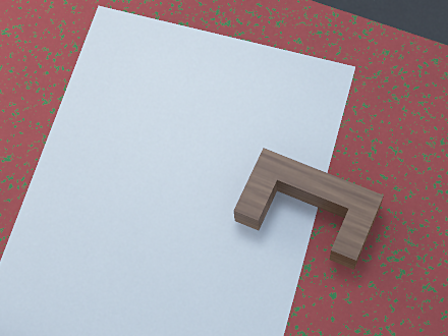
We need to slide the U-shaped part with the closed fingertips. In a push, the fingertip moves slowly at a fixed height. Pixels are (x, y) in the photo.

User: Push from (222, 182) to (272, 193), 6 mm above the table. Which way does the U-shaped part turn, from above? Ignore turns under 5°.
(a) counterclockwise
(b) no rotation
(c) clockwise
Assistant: b
